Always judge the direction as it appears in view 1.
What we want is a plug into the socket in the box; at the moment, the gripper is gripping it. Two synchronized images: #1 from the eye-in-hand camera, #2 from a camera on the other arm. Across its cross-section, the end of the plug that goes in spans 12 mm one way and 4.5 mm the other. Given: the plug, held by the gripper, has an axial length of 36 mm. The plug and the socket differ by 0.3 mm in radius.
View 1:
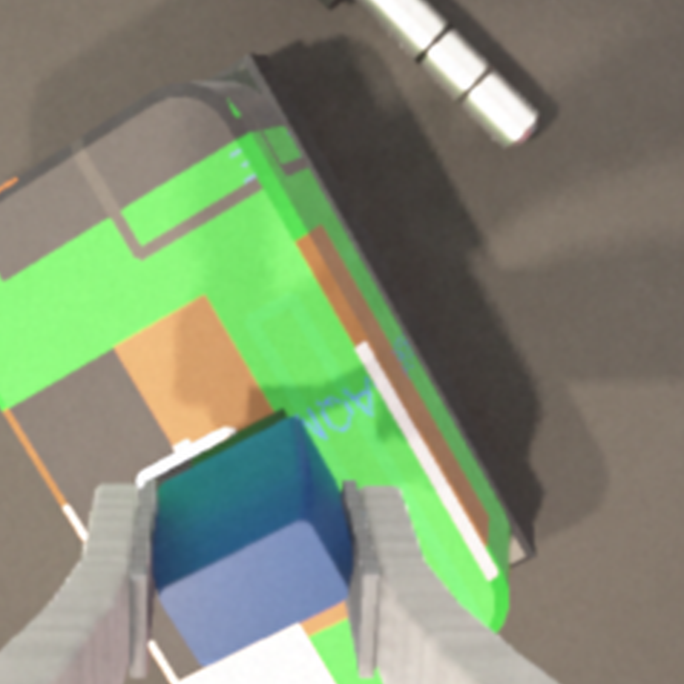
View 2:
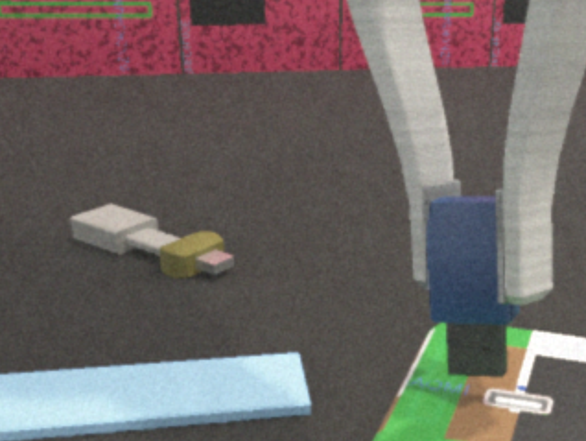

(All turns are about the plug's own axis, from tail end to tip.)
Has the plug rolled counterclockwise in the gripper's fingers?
yes
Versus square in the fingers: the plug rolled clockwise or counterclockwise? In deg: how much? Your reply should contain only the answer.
counterclockwise, 30 degrees
